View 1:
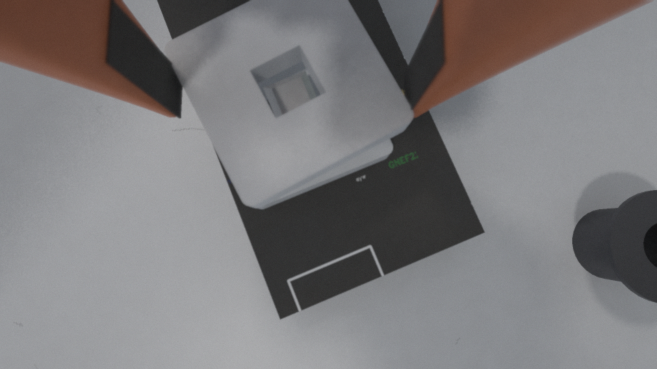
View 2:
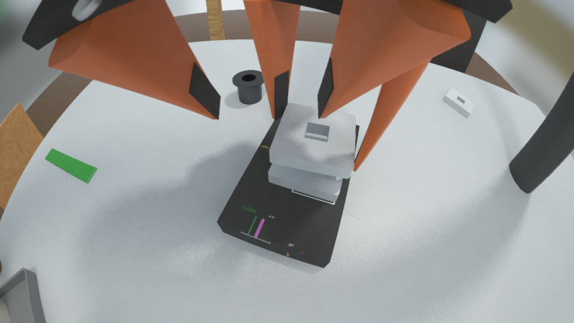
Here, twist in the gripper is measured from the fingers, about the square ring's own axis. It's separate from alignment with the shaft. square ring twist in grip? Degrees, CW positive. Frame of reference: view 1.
-28°
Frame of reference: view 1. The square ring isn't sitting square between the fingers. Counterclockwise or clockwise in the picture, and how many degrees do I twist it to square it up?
Clockwise, 28°
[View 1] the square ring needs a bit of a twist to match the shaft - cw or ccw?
cw
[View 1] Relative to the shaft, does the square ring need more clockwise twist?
Yes.
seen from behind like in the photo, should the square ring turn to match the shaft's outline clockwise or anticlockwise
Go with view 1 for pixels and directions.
clockwise
